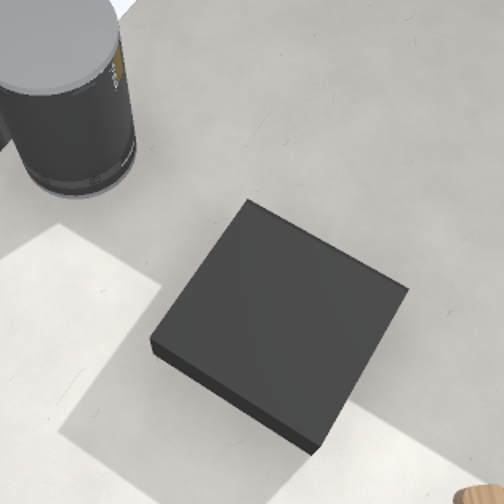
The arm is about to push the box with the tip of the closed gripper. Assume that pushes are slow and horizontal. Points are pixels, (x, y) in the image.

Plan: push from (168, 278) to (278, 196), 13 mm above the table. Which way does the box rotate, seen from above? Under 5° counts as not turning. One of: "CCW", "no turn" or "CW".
CW
